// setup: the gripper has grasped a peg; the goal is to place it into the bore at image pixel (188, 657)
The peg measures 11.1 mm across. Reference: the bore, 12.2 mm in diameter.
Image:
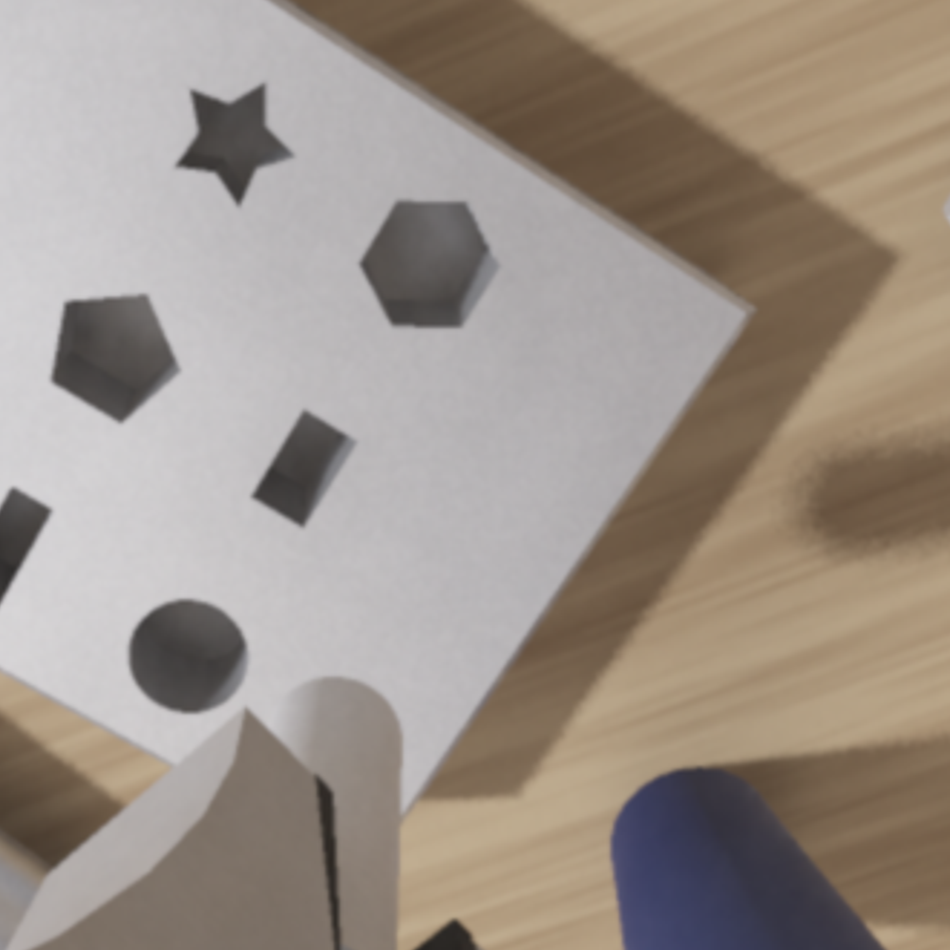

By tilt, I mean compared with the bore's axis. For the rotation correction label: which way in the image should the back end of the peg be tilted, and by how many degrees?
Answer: Right, 3°
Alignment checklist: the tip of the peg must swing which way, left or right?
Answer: left
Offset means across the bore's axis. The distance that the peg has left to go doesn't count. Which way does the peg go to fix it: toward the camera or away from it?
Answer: Away from the camera, 7.1 mm.
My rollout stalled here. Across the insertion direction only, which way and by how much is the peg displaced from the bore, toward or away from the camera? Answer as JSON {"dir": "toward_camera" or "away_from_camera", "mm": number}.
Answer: {"dir": "toward_camera", "mm": 7.1}
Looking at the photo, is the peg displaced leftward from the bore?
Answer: No
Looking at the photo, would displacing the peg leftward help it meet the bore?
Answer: Yes
